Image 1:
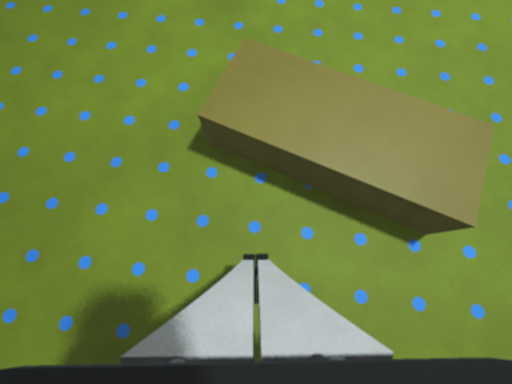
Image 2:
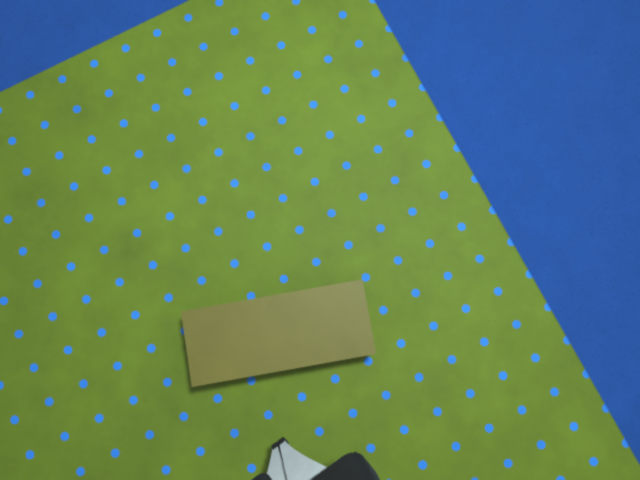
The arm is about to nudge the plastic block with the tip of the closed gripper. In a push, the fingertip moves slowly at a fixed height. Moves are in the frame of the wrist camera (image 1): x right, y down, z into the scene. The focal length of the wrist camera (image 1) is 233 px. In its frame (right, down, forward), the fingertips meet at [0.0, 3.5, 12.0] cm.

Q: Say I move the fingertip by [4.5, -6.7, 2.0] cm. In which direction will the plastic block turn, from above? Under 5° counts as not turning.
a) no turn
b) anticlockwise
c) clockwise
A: a

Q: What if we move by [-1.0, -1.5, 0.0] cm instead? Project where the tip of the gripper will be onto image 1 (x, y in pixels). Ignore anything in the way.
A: [235, 231]

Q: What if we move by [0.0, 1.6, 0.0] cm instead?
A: [255, 291]

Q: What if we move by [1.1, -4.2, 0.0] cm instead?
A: [278, 180]

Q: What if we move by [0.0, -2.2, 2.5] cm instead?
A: [255, 213]
